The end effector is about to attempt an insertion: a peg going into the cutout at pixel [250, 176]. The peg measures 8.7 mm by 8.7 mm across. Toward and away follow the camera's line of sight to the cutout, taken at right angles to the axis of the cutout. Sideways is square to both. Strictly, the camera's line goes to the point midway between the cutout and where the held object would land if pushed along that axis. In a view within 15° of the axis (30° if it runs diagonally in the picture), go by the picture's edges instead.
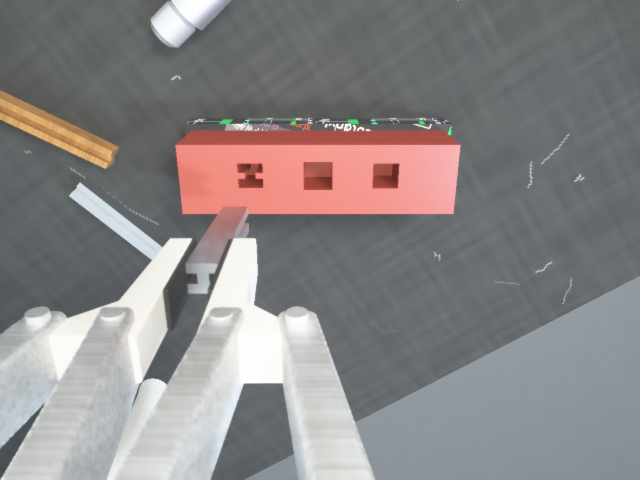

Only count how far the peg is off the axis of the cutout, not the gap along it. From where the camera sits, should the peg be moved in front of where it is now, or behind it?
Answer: in front

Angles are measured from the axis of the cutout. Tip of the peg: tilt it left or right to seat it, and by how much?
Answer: Left by 2°

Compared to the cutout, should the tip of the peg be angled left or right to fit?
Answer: Left.

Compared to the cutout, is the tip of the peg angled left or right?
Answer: Right.
